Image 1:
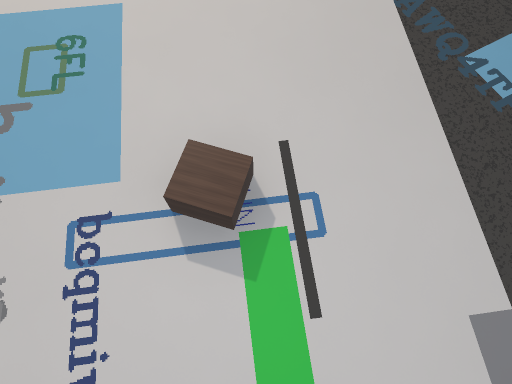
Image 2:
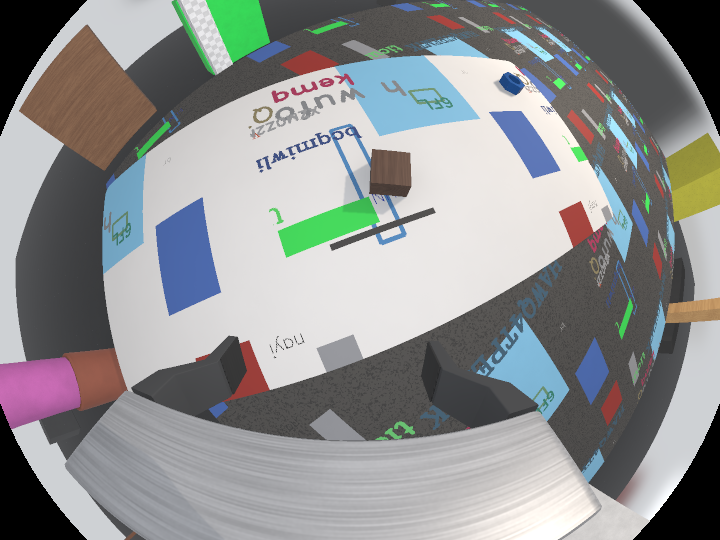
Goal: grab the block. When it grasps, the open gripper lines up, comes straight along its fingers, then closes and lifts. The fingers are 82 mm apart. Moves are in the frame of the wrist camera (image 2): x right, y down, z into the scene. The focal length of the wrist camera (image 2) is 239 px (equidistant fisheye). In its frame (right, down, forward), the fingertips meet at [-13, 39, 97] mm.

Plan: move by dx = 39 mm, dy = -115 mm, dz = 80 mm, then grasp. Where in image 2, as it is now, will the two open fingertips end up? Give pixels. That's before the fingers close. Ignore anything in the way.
[341, 172] and [442, 177]

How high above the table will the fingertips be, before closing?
17 mm

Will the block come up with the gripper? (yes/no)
yes
